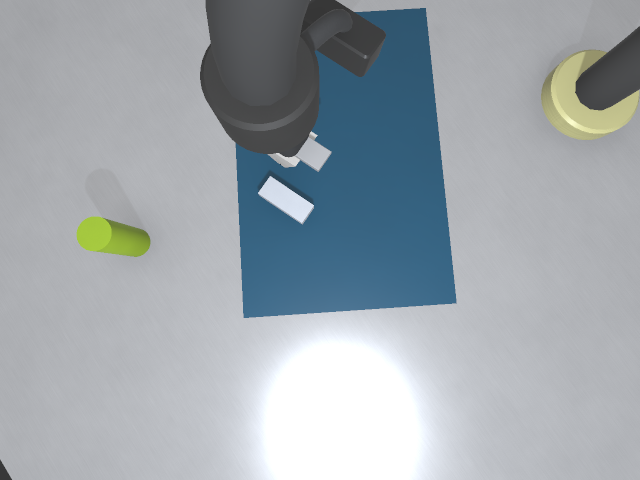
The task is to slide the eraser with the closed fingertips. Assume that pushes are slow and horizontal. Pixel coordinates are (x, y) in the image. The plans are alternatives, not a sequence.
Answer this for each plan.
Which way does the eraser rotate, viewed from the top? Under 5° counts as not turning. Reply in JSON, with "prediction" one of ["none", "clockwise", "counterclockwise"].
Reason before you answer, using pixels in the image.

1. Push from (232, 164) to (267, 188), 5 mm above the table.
Center of mass: (286, 200)
The line of the push goes through the center of mass.
That leaves almost no lever to turn it.
Answer: {"prediction": "none"}

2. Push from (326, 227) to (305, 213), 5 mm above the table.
Center of mass: (286, 200)
The line of the push goes through the center of mass.
That leaves almost no lever to turn it.
Answer: {"prediction": "none"}
